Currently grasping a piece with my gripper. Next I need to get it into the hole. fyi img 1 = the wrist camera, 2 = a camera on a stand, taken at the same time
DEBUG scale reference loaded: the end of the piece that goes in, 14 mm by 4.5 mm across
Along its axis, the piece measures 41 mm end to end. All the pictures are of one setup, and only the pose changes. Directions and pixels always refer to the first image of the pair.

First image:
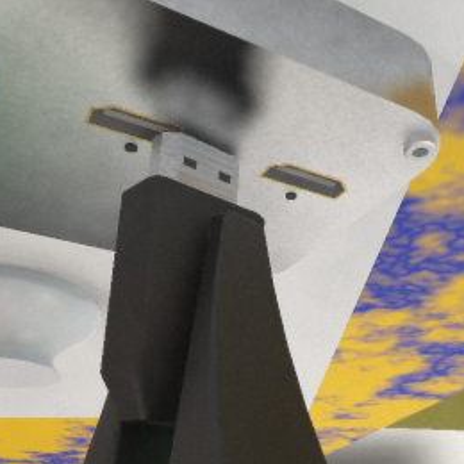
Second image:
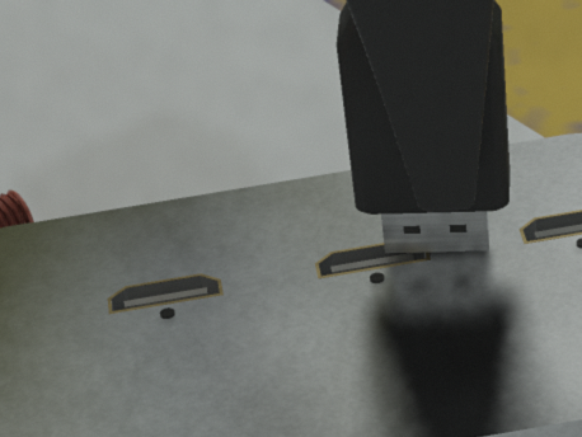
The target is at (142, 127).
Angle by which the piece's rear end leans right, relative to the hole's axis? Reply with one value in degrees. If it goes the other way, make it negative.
-2

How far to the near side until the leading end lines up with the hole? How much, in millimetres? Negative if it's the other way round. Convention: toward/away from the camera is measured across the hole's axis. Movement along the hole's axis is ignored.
+2.8

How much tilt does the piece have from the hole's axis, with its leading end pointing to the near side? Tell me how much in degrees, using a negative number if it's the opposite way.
+7

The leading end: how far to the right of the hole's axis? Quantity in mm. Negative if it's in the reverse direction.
+8.7

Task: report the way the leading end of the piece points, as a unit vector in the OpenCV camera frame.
[0.04, -0.97, 0.25]

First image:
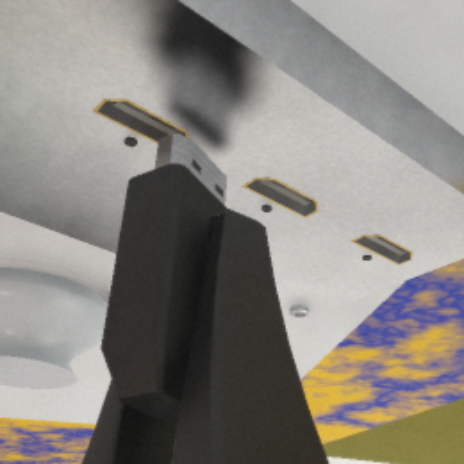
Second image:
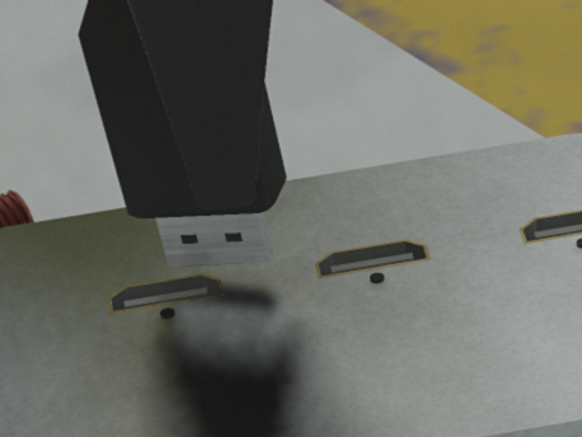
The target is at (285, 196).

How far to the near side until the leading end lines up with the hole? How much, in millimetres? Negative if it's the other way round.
-12.9

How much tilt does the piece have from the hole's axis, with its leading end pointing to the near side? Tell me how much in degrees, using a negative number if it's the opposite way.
-6

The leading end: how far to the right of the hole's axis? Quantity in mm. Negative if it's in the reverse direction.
-14.9

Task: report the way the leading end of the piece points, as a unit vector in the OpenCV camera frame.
[0.01, -0.88, 0.47]

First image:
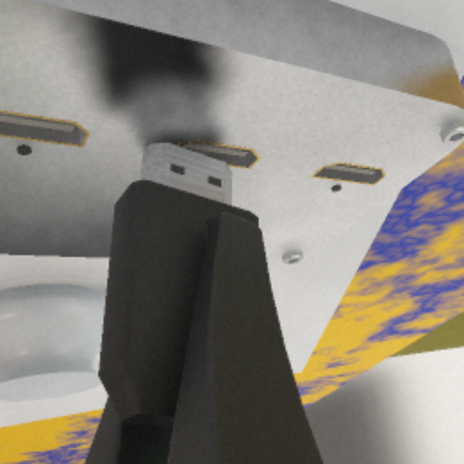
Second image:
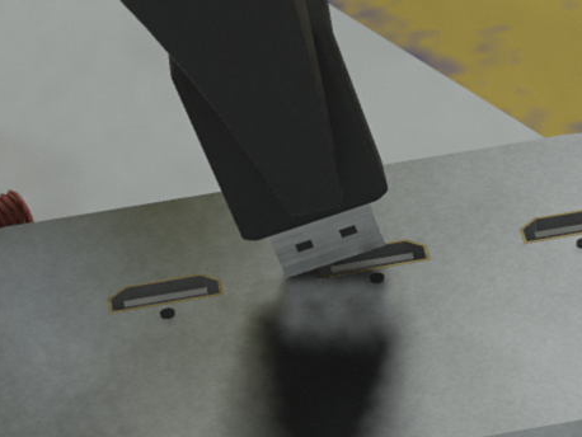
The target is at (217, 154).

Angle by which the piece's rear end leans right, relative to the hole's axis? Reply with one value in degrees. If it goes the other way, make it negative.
-11

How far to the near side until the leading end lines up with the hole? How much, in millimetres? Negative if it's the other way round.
-2.6

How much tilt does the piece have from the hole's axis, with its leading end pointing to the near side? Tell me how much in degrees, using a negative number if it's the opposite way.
-4

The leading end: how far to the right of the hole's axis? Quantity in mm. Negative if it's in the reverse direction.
-4.1

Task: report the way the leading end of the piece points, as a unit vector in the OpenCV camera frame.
[-0.02, -0.93, 0.36]

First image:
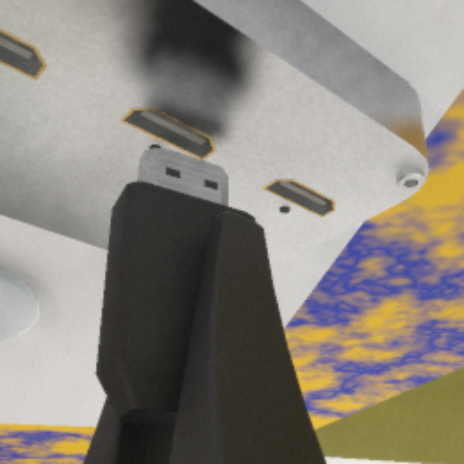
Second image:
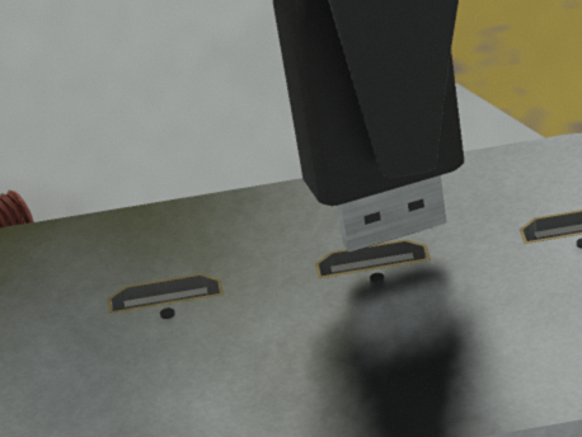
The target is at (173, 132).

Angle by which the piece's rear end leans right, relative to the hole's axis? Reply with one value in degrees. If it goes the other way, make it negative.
0

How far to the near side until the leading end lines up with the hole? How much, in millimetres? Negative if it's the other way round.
+2.2

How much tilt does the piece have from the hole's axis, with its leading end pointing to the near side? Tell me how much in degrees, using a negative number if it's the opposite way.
-2

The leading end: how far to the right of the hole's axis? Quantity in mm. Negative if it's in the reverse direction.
+2.4

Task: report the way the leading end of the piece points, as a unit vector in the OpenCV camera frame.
[-0.04, -0.91, 0.42]

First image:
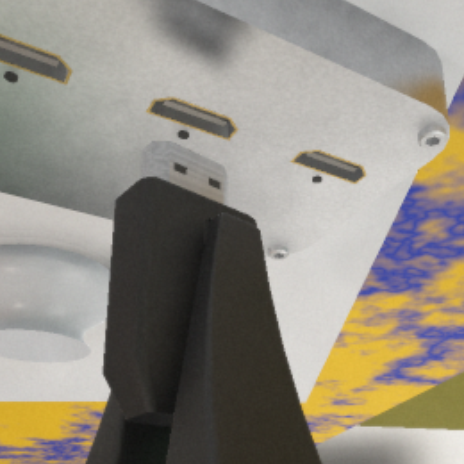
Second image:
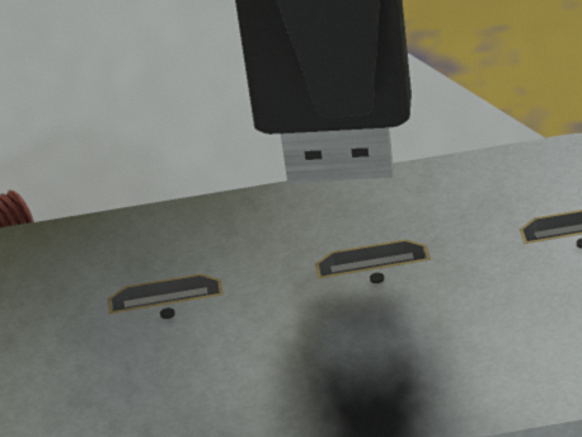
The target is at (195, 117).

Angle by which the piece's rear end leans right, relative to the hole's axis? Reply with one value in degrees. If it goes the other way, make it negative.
+1

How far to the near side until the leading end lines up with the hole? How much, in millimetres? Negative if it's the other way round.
-4.6

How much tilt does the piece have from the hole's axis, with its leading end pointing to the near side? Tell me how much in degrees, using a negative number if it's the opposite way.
-1

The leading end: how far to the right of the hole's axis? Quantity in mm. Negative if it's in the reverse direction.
-0.6

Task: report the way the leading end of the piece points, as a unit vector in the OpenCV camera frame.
[-0.04, -0.93, 0.37]
